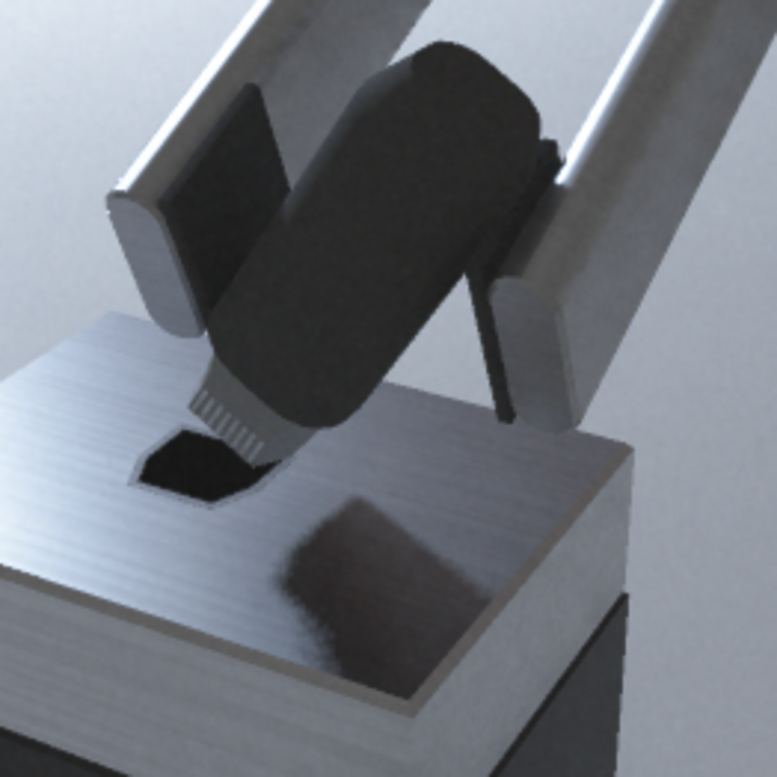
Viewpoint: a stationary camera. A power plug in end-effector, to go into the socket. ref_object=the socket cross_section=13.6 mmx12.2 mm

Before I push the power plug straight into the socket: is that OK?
Not yet. Swing the power plug's upper end 25.5° left and 22.1° farther from the camera, pivoting on its tip. Shift the power plug 5.0 mm left and 1.0 mm farther from the camera. Then push it straight in.
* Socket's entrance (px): (204, 467)
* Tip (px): (249, 412)
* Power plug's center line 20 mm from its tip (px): (332, 296)
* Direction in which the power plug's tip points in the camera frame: [-0.47, 0.63, 0.62]
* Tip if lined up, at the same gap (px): (202, 410)
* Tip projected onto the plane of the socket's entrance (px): (250, 470)
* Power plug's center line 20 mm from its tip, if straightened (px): (244, 243)
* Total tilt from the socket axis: 33.2°
